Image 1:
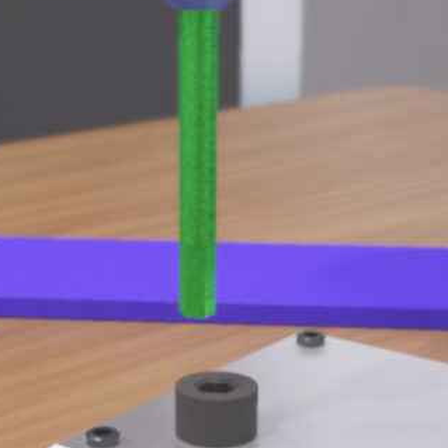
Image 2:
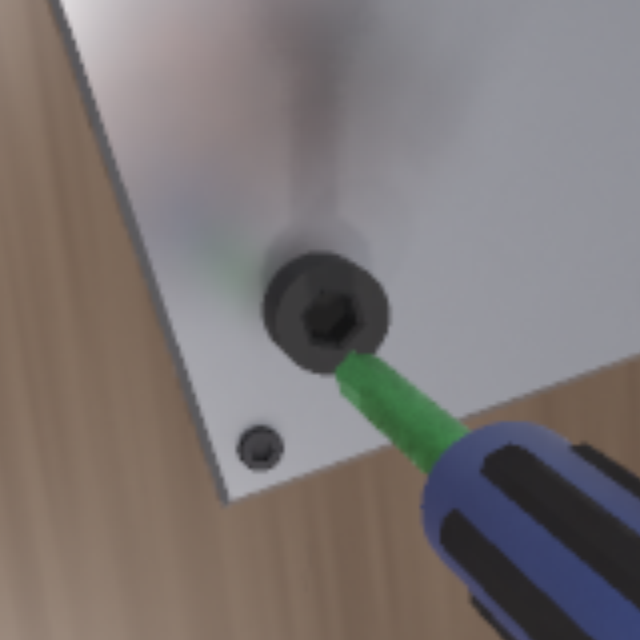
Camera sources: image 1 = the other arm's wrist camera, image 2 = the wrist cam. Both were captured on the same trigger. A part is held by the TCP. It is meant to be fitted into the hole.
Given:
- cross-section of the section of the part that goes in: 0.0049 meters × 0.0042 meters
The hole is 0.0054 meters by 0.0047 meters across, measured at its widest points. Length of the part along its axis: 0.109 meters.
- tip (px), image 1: (197, 313)
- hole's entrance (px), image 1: (216, 385)
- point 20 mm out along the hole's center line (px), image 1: (218, 243)
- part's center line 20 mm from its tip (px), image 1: (197, 165)
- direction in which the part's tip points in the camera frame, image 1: [0.00, 0.96, 0.29]
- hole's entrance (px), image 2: (333, 319)
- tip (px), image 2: (358, 374)
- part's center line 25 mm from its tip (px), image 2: (433, 440)
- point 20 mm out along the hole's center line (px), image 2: (385, 361)
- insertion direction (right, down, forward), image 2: [-0.02, -0.32, 0.95]
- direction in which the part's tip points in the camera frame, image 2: [-0.02, -0.32, 0.95]
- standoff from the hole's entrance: 10.8 mm
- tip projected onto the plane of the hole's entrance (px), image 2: (331, 351)
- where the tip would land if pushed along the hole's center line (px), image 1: (196, 390)
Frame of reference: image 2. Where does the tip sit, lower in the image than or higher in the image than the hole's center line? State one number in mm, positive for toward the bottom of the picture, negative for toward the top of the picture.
3.3
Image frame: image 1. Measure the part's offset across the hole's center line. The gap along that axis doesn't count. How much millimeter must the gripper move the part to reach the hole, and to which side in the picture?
2.7 mm to the right
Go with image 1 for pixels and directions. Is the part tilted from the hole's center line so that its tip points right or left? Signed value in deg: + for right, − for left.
0
